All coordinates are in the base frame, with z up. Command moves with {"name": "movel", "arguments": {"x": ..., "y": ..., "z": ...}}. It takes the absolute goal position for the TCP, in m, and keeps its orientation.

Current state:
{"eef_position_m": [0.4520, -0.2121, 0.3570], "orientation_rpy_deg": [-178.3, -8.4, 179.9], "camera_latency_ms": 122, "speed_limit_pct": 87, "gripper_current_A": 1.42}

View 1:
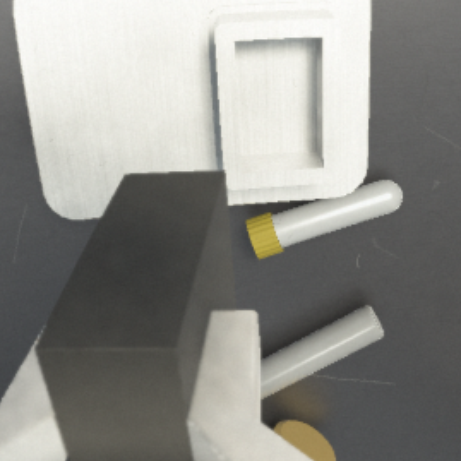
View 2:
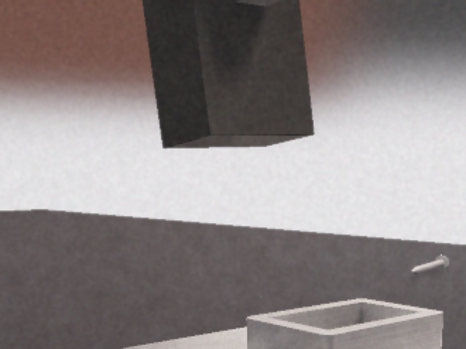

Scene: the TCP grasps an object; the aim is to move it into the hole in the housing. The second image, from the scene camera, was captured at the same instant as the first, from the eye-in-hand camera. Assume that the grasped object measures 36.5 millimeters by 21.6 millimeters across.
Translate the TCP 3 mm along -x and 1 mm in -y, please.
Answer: {"name": "movel", "arguments": {"x": 0.4490, "y": -0.2131, "z": 0.3570}}
